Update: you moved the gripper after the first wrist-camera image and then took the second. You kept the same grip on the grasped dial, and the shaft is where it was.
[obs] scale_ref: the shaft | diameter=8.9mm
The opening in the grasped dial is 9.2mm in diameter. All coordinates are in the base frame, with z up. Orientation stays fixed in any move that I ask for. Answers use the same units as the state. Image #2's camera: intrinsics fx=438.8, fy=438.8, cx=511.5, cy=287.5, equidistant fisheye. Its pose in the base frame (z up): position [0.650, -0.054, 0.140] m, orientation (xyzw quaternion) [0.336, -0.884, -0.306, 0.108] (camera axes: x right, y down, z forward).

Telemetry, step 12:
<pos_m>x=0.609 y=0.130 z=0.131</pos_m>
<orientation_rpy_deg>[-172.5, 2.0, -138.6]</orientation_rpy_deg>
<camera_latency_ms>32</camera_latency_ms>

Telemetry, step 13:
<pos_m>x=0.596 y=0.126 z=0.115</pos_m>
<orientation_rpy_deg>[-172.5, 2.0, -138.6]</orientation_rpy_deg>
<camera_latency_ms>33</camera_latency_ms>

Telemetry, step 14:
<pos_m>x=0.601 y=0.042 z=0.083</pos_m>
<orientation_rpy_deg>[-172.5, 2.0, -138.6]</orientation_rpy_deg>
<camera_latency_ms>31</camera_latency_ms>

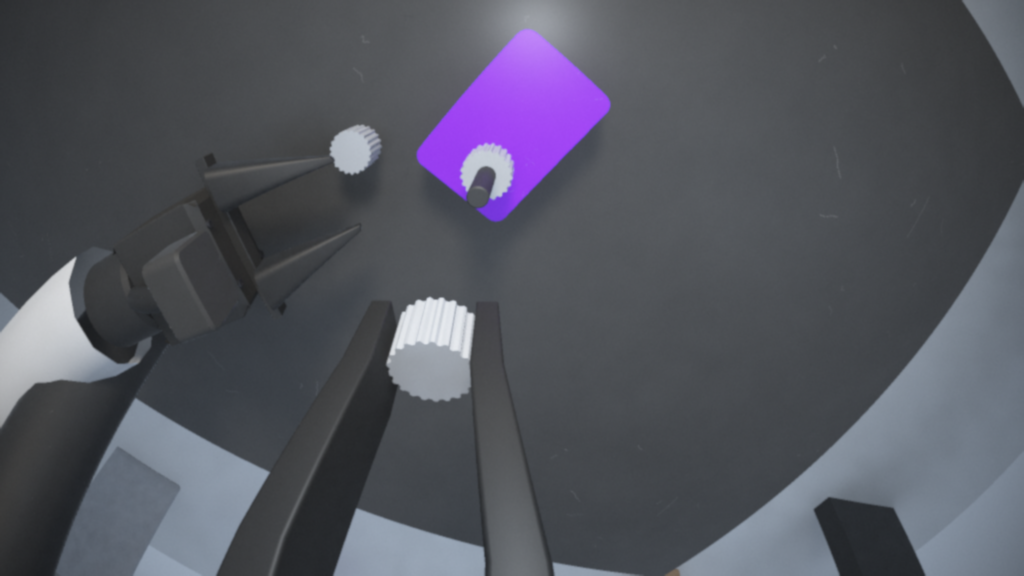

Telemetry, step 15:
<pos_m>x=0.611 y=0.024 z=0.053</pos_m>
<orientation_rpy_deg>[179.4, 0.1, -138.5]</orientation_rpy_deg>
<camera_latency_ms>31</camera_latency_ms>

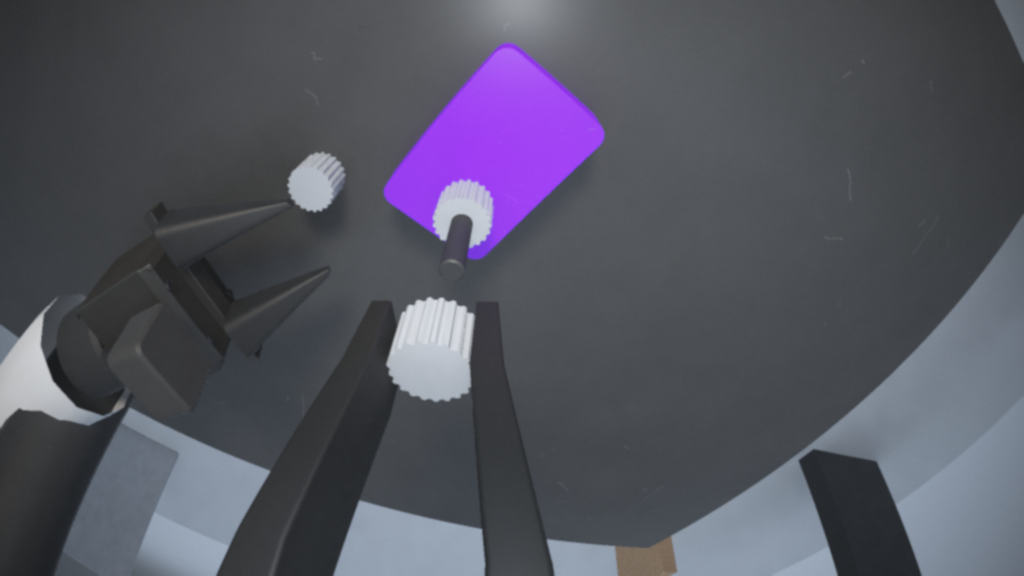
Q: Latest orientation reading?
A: [179.4, 0.1, -138.5]
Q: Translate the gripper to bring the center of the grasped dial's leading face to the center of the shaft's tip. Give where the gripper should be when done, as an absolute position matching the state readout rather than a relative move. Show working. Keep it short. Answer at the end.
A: Now at x=0.611 y=0.024 z=0.053
Move by x=0.000 y=0.000 z=-0.028
x: 0.611 + 0.000 = 0.611
y: 0.024 + 0.000 = 0.024
z: 0.053 - 0.028 = 0.025
Final answer: x=0.611 y=0.024 z=0.025
